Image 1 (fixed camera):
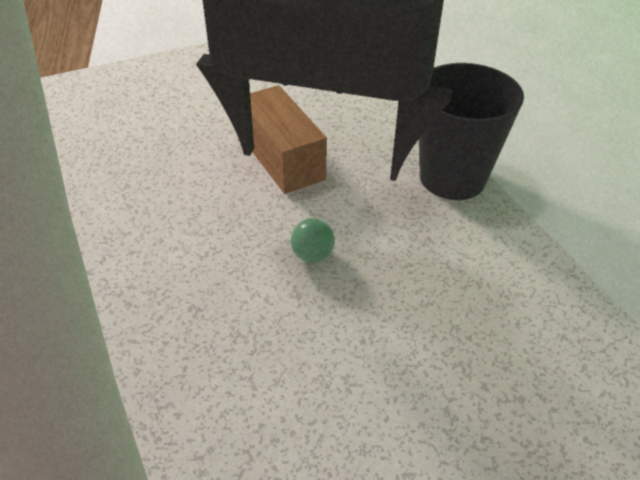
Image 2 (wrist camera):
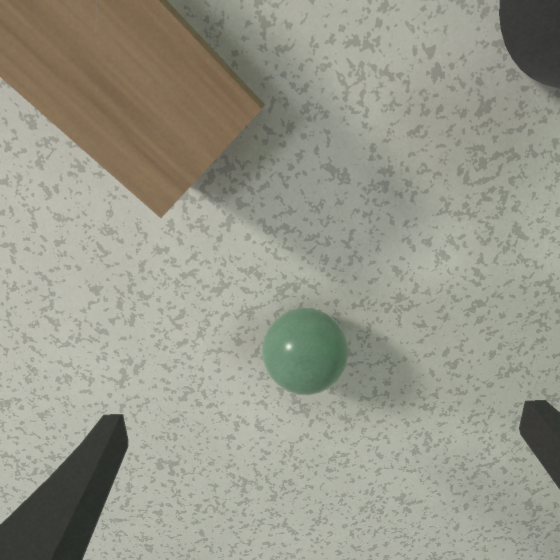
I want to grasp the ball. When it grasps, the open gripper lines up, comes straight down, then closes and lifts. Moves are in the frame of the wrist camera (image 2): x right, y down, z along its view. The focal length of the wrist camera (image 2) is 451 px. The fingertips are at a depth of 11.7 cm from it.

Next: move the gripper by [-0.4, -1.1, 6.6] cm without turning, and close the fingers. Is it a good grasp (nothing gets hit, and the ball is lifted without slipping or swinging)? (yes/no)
yes

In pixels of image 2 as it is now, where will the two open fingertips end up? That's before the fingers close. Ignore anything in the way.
[172, 347] and [426, 339]

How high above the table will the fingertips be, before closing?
1.4 cm

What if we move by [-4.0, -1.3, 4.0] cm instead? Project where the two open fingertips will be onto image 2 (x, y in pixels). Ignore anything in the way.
[49, 354] and [344, 344]

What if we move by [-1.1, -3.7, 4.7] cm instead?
[139, 285] and [422, 275]
